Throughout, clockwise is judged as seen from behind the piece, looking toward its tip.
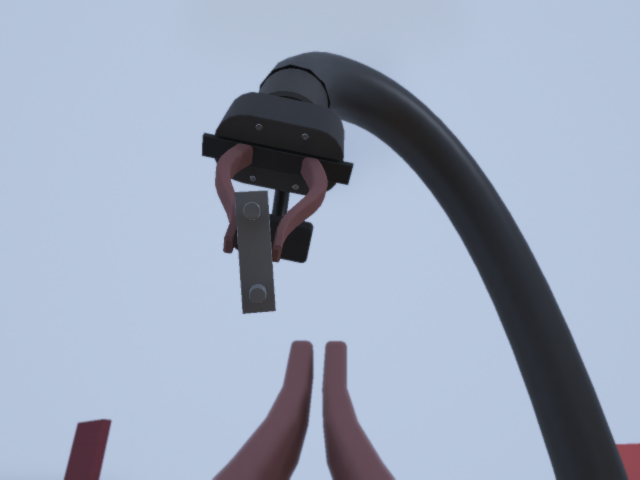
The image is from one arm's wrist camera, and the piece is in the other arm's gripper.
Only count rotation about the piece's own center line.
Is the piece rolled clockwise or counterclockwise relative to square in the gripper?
Clockwise

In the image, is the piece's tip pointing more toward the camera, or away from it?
Toward
